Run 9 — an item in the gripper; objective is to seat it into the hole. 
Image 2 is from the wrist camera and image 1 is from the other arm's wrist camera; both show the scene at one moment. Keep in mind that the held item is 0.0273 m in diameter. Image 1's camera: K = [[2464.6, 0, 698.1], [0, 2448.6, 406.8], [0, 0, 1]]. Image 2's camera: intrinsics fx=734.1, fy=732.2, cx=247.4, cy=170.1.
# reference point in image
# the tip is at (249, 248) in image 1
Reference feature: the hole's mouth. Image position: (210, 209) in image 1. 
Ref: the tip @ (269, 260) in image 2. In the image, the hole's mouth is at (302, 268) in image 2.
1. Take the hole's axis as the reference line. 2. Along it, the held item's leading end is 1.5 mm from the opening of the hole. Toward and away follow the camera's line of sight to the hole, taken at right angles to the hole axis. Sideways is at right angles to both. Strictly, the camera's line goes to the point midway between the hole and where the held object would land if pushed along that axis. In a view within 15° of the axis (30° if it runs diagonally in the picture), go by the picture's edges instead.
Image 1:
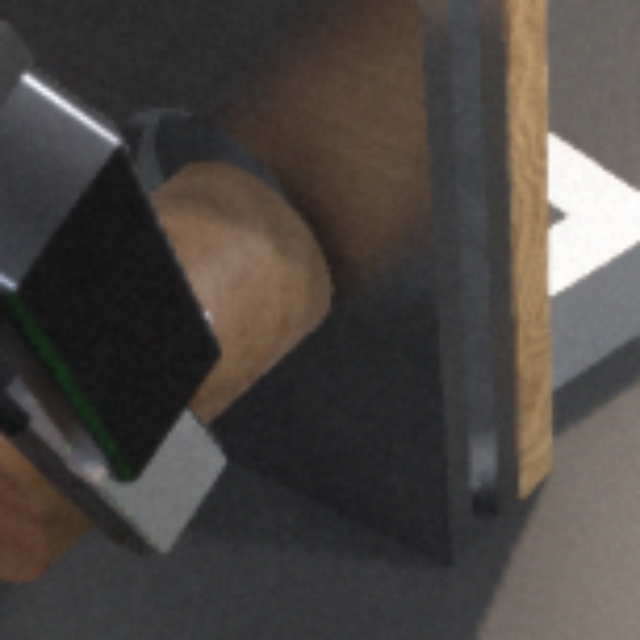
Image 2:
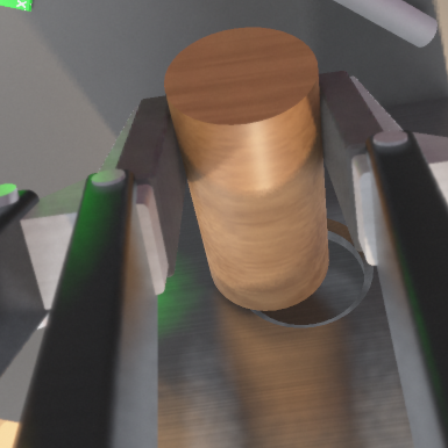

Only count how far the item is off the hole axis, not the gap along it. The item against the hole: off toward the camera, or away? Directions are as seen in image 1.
toward the camera
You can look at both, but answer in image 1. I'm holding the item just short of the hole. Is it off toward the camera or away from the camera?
It's off toward the camera.
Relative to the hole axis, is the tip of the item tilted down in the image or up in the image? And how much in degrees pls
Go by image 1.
Down, 1°
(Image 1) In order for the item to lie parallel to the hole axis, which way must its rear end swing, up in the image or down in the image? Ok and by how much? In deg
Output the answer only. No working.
Down, 1°
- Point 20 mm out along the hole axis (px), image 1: (113, 293)
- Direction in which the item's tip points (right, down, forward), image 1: [0.52, -0.58, 0.63]
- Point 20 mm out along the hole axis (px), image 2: (295, 210)
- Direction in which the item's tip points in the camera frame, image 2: [0.11, 0.69, 0.71]
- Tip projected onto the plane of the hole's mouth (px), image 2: (269, 264)
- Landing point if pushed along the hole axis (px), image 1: (256, 242)
